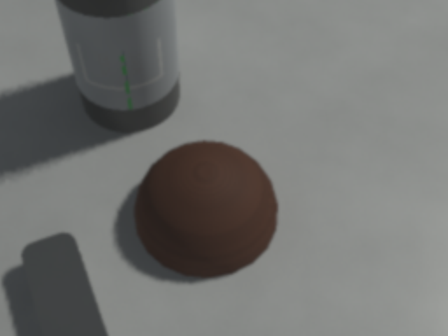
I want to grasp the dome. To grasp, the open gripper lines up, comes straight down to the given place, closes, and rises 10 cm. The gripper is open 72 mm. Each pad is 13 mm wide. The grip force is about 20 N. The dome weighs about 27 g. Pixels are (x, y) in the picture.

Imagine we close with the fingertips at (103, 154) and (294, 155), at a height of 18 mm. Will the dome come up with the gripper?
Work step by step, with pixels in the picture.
Way in: clear.
The fingers overlap it by 9 mm from their tips.
They meet a corner or a slope.
That's too steep for friction to hold.
Answer: No
